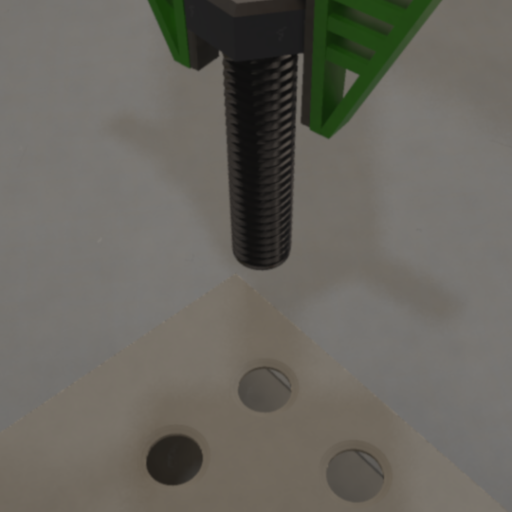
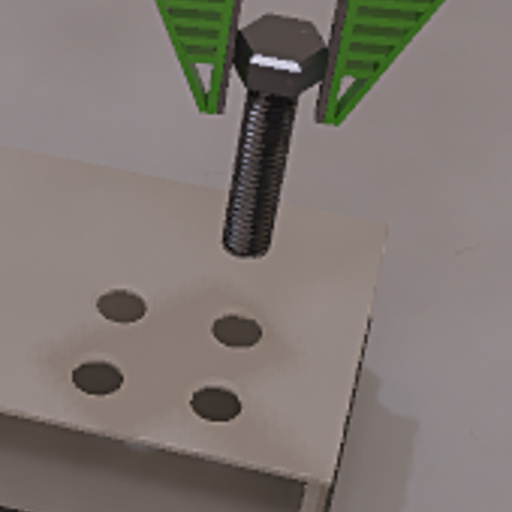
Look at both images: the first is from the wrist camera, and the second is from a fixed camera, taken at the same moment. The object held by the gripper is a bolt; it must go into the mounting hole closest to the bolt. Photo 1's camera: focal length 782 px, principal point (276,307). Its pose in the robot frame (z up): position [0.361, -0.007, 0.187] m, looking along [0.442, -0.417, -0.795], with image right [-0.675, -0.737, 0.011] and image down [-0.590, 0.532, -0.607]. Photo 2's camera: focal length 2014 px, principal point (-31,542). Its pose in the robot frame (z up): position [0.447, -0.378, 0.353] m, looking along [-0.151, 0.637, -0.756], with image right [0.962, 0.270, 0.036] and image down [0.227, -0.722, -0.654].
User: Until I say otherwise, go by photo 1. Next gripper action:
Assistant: It's lined up and straight, so slide it straight in.
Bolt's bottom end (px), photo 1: (261,249)
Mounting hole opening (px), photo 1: (264,386)
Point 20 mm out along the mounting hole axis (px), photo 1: (264,331)
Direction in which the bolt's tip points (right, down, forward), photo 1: [-0.01, 0.61, 0.80]
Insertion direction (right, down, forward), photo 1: [-0.01, 0.61, 0.79]
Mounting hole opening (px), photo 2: (216,400)
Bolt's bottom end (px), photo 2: (245,244)
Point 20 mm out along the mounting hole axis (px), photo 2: (228,332)
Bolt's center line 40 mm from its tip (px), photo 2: (275,78)
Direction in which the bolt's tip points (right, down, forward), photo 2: [-0.04, 0.66, 0.75]
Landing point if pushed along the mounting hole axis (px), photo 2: (217,399)
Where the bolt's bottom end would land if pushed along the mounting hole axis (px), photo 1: (262,387)
